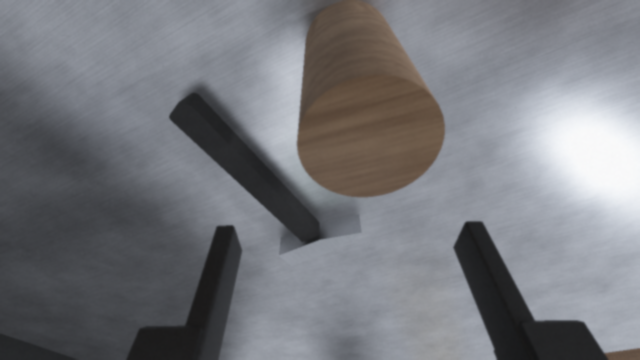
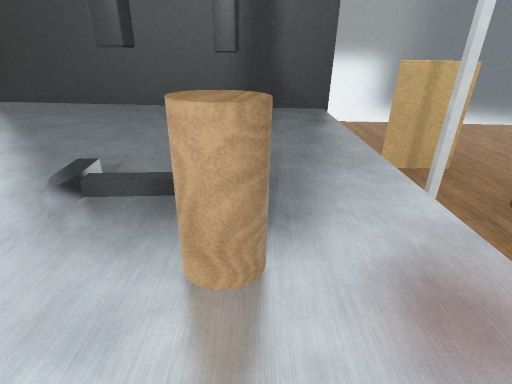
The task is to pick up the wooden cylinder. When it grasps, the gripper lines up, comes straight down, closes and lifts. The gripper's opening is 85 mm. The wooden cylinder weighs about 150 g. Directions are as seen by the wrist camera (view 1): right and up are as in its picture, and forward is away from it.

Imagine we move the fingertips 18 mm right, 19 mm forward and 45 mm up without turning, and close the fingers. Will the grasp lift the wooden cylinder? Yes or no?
Yes

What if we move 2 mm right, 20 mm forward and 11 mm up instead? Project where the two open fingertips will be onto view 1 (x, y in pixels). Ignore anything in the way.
(254, 204) and (441, 200)

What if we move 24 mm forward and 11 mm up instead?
(253, 205) and (434, 202)

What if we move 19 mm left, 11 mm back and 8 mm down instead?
(177, 264) and (418, 260)

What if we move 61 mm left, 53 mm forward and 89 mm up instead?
(156, 61) and (307, 58)

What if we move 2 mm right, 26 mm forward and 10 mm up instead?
(257, 206) and (436, 203)

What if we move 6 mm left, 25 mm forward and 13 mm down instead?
(240, 254) and (419, 251)

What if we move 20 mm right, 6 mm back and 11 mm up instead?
(287, 211) and (518, 207)
